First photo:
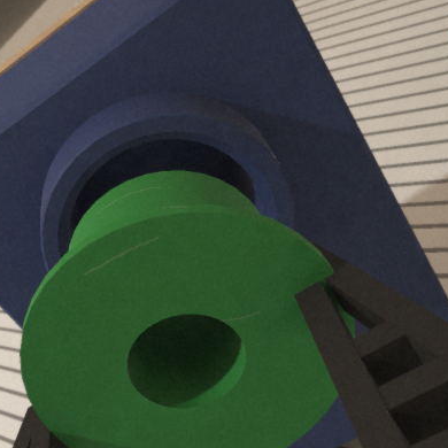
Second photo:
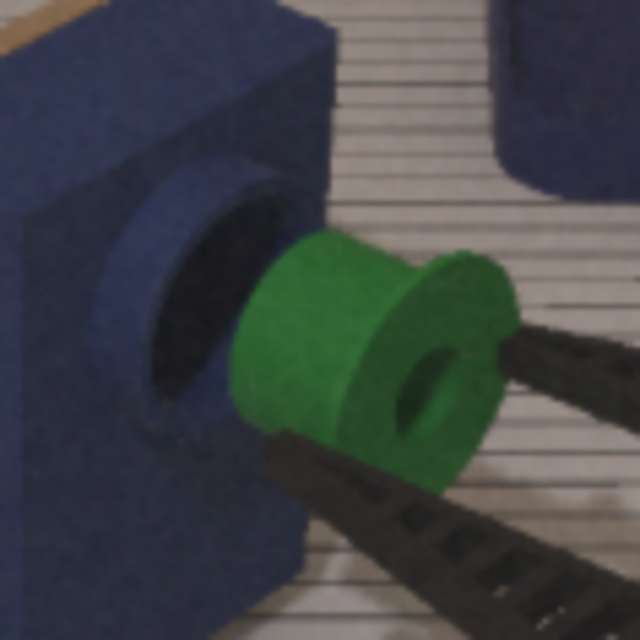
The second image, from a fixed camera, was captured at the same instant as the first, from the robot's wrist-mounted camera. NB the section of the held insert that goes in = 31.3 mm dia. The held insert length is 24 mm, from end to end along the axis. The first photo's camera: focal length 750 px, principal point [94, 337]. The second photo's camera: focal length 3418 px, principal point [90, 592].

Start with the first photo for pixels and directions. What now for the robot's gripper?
Move the held insert 1 mm right and 2 mm to the far side. Then guide it straight in.
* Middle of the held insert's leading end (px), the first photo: [168, 266]
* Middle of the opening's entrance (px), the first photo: [167, 237]
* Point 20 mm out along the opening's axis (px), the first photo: [183, 303]
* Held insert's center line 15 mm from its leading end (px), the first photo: [178, 322]
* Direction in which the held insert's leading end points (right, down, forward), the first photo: [-0.01, -0.58, 0.81]
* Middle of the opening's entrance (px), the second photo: [233, 310]
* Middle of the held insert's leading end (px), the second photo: [300, 329]
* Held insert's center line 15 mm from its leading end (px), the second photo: [378, 368]
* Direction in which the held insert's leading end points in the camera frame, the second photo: [-0.72, -0.42, 0.55]
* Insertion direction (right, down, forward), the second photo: [-0.74, -0.43, 0.53]
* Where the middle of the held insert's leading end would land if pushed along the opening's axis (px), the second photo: [234, 296]
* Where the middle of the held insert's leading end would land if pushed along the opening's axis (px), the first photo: [159, 227]
